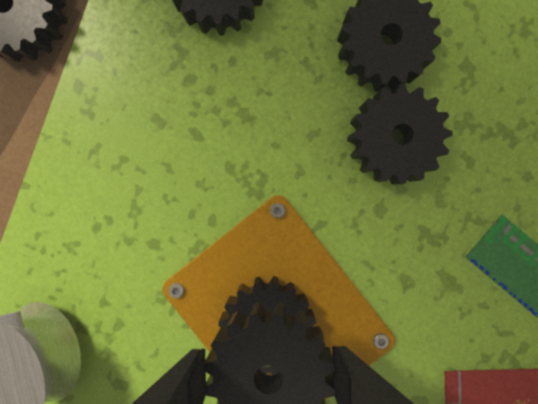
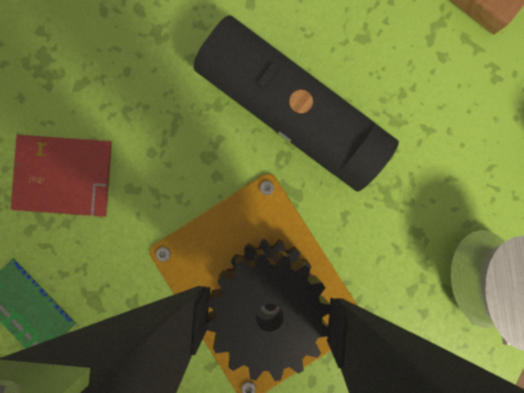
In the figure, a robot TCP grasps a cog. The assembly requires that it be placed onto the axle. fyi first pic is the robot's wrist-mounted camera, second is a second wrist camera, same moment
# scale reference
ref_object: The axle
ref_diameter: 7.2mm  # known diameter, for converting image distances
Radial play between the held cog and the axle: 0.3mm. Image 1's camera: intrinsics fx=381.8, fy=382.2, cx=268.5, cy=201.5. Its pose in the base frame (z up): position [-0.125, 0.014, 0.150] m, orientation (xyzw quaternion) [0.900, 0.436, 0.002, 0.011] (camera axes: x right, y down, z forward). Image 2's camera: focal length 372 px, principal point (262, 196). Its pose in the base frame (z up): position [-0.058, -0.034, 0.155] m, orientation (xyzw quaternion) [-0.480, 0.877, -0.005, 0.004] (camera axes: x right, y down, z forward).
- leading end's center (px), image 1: (270, 362)
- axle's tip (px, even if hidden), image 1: (266, 357)
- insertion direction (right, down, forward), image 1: [0.01, -0.02, 1.00]
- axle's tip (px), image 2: (270, 304)
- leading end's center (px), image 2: (266, 306)
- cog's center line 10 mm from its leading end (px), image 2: (269, 316)
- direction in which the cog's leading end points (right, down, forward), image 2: [-0.06, 0.01, 1.00]
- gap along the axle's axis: 3.1 mm
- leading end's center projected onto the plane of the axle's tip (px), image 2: (266, 304)
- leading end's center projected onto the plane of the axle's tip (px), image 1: (270, 357)
